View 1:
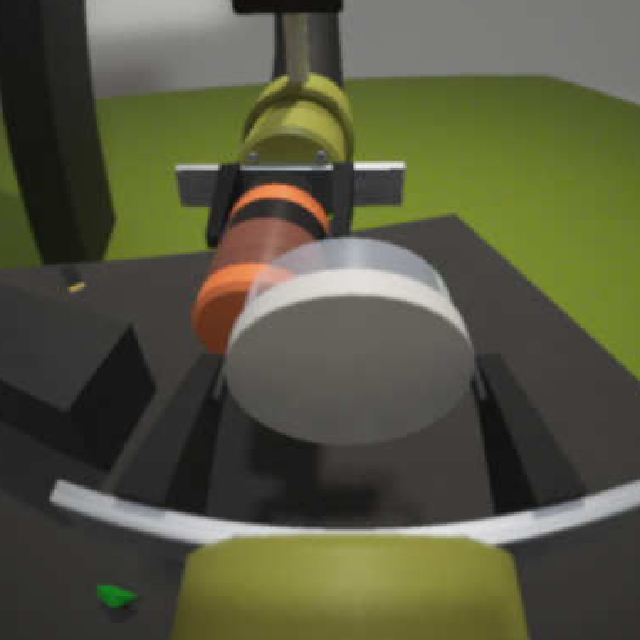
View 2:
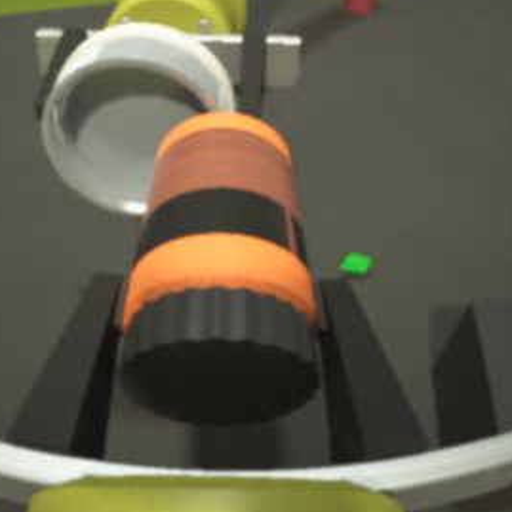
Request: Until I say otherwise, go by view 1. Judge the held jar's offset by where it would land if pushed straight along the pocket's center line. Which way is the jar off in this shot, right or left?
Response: It's off to the left.
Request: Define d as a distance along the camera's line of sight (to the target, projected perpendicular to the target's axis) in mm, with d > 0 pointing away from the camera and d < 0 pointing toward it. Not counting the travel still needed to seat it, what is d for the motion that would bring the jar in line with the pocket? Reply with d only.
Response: -10.4
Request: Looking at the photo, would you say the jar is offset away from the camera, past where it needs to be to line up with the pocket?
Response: Yes
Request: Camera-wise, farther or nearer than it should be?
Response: Farther
